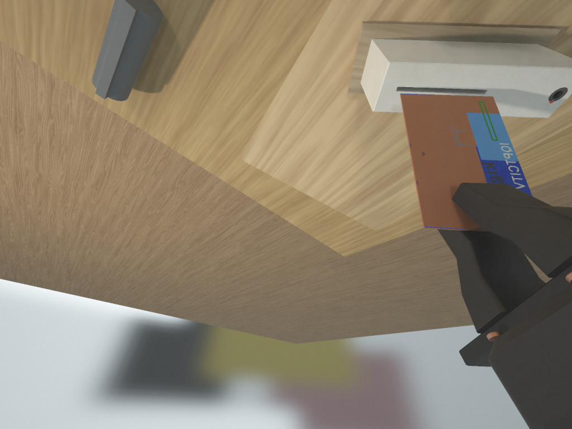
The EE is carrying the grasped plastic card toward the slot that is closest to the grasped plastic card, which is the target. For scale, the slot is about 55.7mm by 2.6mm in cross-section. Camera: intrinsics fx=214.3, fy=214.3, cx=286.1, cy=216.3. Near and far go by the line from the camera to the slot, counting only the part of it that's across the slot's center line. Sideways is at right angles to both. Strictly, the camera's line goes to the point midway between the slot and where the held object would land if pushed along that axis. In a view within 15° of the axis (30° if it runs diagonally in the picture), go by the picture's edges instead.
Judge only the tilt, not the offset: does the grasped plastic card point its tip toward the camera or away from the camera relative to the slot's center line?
Toward
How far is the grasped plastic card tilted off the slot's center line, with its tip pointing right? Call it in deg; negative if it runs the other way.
15
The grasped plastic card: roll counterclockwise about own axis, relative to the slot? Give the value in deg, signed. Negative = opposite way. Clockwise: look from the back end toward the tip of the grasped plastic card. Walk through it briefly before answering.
Across its tip, its midline runs from (402, 93) to (490, 96)
Matched to the slot, that would run from (402, 93) to (489, 97)
So it's rolled about 1° counterclockwise
So: 1
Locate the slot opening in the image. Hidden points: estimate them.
(441, 90)
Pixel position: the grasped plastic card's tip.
(445, 95)
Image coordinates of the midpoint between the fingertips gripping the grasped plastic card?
(469, 207)
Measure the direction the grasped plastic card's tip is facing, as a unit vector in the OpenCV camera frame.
[0.07, -0.93, 0.37]
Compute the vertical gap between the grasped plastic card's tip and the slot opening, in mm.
9.3 mm
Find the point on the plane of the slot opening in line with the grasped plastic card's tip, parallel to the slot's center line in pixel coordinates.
(439, 89)
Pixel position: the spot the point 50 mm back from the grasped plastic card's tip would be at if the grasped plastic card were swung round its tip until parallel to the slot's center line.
(491, 142)
